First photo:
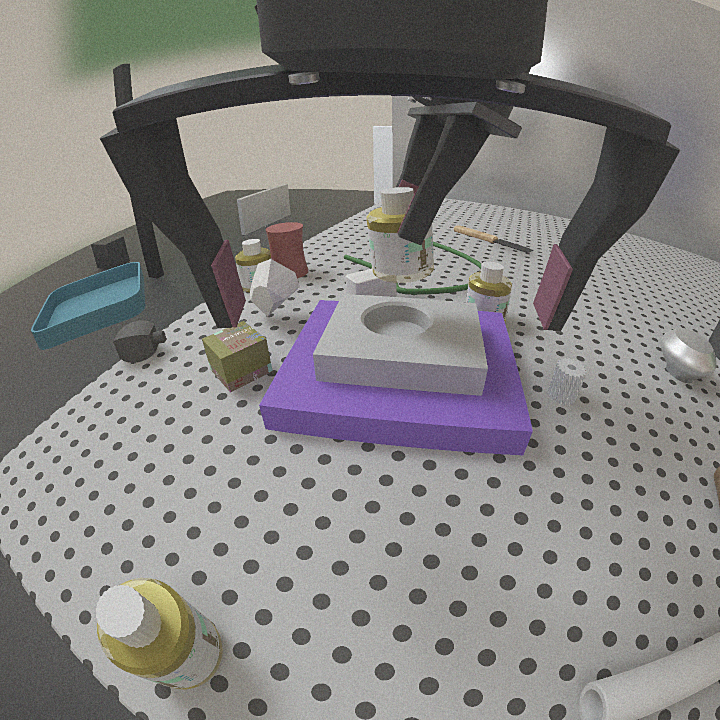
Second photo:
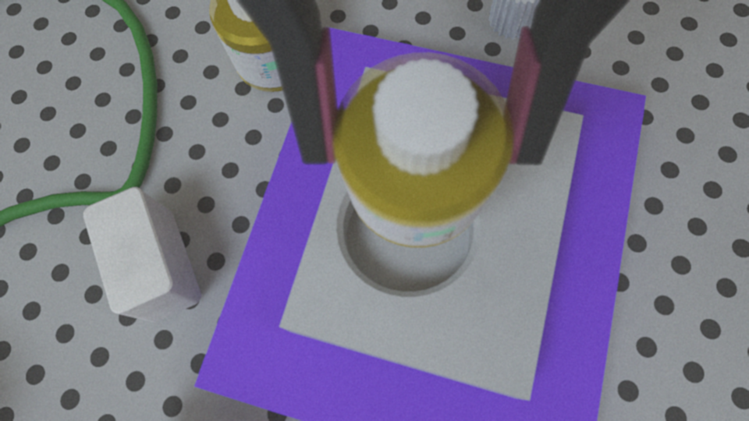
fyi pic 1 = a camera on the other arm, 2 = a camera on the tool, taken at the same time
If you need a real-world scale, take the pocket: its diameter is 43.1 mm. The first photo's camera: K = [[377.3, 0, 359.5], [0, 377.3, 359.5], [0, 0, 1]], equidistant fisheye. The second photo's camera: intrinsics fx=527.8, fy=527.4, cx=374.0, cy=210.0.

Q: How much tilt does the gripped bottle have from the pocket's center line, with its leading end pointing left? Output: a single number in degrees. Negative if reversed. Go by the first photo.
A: -5

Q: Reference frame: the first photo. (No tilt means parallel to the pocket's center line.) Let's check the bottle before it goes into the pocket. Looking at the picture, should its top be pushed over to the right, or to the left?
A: Right

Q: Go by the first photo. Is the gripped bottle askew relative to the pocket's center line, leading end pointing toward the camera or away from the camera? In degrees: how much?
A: Away, 1°

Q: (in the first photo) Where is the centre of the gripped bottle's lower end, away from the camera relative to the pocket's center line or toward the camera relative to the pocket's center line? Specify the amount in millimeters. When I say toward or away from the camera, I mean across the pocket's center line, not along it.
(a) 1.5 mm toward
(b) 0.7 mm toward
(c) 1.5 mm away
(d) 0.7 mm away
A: a

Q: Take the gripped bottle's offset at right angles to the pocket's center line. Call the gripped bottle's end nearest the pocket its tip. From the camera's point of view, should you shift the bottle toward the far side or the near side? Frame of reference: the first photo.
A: The far side
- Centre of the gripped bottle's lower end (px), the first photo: (403, 271)
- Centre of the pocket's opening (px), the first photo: (397, 317)
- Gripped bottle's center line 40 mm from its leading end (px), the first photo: (398, 206)
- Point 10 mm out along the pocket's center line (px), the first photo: (397, 303)
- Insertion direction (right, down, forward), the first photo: [0.02, 0.82, 0.58]
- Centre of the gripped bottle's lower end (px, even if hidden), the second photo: (417, 181)
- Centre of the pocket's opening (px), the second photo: (408, 225)
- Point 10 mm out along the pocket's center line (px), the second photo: (408, 216)
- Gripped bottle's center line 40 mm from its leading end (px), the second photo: (423, 126)
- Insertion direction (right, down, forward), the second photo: [0.05, 0.31, 0.95]
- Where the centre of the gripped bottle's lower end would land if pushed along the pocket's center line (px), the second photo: (414, 217)
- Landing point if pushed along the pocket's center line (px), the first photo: (401, 318)
